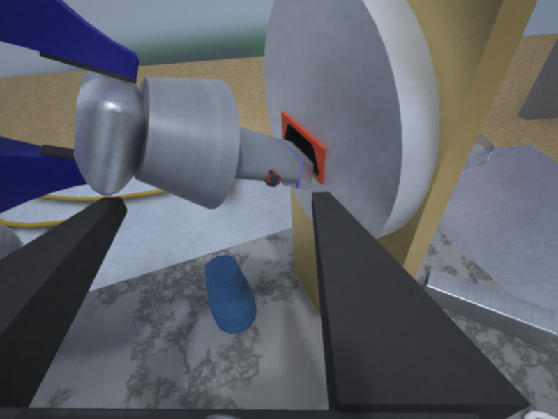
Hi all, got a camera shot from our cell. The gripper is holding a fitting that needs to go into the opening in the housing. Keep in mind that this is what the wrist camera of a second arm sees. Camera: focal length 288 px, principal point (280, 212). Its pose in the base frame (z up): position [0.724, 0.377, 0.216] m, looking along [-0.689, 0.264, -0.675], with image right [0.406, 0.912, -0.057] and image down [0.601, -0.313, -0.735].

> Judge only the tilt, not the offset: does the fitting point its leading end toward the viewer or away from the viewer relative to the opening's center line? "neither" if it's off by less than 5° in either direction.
Away
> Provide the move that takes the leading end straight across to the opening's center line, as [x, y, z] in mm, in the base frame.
[-2.7, 0.0, 5.9]
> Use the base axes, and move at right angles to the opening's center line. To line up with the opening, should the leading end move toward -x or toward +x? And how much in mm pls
3 mm -x
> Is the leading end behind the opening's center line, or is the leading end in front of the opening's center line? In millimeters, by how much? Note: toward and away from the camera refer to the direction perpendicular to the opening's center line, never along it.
1 mm behind
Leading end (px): (297, 162)
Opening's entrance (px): (299, 146)
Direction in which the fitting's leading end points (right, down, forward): [0.83, 0.07, 0.55]
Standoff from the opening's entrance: 2 mm
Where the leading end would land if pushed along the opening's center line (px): (302, 160)
